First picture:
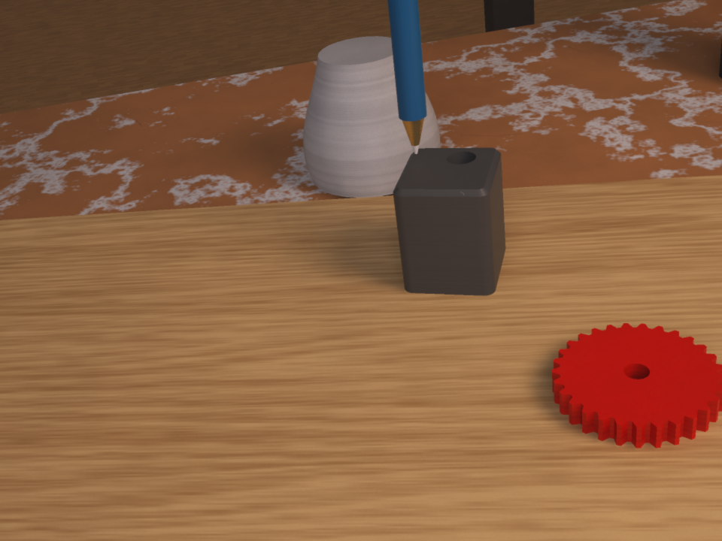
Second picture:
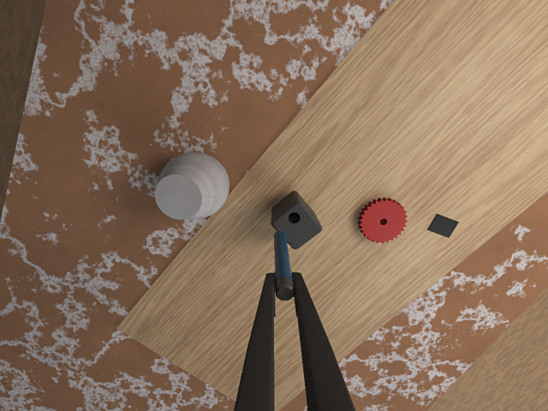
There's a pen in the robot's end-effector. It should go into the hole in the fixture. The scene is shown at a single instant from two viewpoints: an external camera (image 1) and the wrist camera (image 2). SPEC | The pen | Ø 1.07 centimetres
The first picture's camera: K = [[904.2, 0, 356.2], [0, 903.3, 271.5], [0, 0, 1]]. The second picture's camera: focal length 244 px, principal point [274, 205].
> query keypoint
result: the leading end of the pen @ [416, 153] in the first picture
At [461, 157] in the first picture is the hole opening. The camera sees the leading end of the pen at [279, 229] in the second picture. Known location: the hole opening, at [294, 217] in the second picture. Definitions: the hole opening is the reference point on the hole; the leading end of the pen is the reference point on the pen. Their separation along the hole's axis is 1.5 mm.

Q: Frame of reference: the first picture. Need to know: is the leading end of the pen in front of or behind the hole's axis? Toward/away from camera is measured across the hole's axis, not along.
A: Behind

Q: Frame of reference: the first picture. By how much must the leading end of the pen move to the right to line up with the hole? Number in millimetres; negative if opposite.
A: +17

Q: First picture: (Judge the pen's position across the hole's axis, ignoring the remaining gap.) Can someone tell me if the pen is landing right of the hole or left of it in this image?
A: It's landing left of it.
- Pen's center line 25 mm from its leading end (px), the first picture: [410, 92]
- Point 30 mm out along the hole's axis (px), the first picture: [455, 83]
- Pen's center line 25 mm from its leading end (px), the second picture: [280, 240]
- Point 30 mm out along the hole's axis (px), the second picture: [297, 230]
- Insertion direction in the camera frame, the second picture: [0.00, -0.29, 0.96]
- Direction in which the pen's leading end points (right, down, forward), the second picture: [-0.01, -0.28, 0.96]
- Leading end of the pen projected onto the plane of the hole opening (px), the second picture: [279, 228]
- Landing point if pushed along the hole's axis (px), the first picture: [416, 157]

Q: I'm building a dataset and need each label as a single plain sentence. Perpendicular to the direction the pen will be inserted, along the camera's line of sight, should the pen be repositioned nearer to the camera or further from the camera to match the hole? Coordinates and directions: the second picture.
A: It should be repositioned nearer to the camera.

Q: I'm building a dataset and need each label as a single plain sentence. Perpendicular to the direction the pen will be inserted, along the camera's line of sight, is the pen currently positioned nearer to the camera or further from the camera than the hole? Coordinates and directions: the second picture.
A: It is positioned further from the camera.
